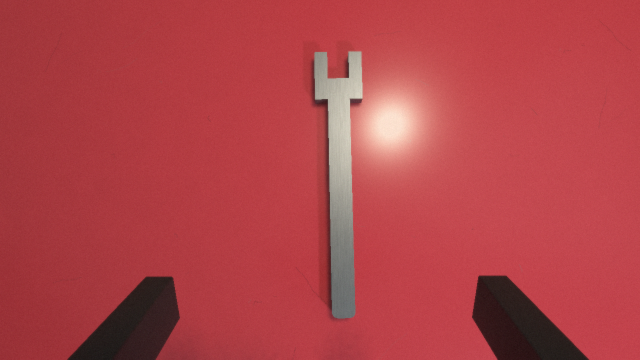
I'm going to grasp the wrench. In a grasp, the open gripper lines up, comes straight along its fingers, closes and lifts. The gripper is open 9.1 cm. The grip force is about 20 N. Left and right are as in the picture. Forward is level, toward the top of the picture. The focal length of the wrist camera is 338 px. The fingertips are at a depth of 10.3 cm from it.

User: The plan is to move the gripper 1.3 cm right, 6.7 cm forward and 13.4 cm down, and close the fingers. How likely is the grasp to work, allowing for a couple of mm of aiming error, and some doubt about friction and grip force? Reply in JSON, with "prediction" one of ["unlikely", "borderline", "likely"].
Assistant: {"prediction": "borderline"}
